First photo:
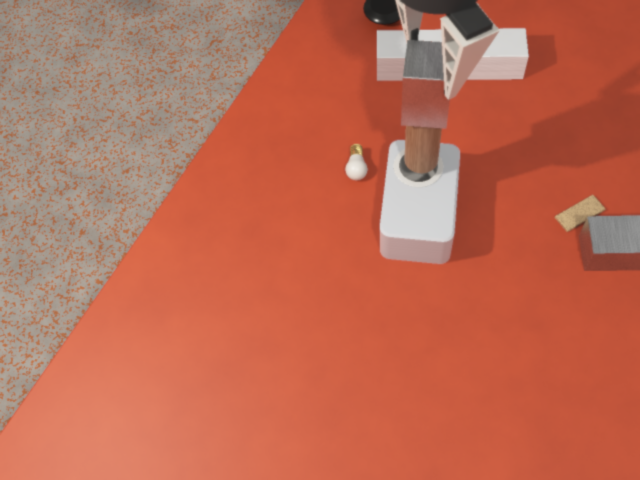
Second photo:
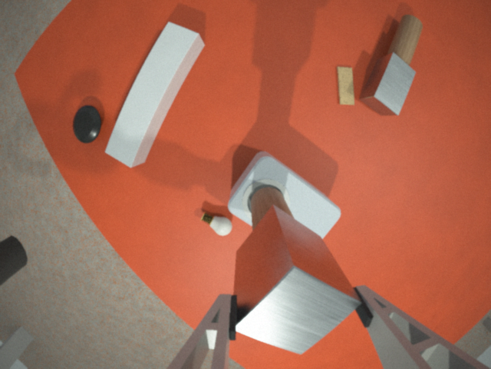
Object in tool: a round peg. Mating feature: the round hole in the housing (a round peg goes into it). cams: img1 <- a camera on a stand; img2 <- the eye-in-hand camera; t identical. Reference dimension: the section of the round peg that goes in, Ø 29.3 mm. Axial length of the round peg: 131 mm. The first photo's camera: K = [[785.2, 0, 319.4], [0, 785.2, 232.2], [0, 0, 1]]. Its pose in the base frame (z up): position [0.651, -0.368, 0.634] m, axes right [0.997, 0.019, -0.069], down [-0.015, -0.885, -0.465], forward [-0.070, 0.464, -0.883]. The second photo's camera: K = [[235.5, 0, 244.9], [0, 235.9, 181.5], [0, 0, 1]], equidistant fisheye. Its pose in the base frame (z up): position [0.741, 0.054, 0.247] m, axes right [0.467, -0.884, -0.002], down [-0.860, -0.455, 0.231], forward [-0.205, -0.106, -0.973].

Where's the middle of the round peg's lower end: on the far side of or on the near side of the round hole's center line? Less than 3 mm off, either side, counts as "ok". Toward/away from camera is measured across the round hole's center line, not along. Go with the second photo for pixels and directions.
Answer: ok
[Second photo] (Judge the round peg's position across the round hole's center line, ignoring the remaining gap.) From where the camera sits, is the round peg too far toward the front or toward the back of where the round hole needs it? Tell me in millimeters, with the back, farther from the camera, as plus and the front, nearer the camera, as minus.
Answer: -2.0 mm
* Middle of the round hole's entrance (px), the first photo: (418, 165)
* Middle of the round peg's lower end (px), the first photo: (421, 158)
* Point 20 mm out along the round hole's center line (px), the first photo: (419, 152)
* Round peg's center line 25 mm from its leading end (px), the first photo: (422, 142)
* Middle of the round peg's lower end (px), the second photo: (267, 203)
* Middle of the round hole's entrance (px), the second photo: (266, 202)
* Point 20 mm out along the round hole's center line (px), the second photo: (268, 210)
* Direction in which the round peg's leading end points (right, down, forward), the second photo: [0.00, -0.23, 0.97]
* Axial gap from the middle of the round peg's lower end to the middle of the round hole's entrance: 9.6 mm
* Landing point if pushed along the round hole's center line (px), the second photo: (266, 200)
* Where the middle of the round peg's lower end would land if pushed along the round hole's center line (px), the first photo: (420, 164)
